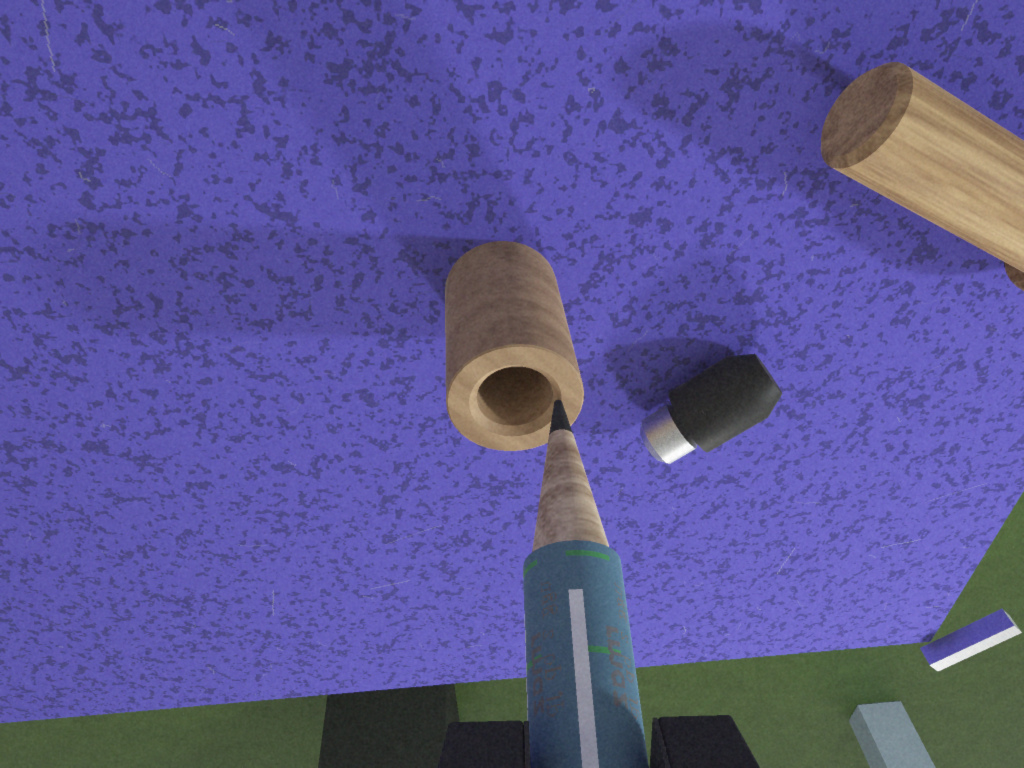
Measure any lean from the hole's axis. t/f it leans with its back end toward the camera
false

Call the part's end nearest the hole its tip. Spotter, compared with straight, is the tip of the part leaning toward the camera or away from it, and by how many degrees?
Toward the camera, 8°

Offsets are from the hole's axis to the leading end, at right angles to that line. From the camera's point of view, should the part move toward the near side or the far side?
Toward the far side.

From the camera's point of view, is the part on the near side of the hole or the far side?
The near side.

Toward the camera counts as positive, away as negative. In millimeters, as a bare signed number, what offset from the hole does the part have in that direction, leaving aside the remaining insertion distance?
7.9

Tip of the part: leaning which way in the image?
Right

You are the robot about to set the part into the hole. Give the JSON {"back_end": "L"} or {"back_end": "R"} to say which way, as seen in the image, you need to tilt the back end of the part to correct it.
{"back_end": "R"}

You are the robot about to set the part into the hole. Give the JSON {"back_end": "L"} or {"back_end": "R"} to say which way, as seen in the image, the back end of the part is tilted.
{"back_end": "L"}

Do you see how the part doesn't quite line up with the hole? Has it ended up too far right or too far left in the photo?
It's ended up too far right.
